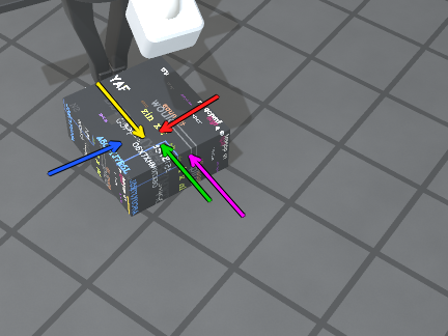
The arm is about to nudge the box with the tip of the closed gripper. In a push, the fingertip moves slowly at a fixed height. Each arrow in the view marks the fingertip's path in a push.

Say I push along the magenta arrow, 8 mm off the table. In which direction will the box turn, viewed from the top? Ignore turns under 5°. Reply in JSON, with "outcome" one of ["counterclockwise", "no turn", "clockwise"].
{"outcome": "counterclockwise"}
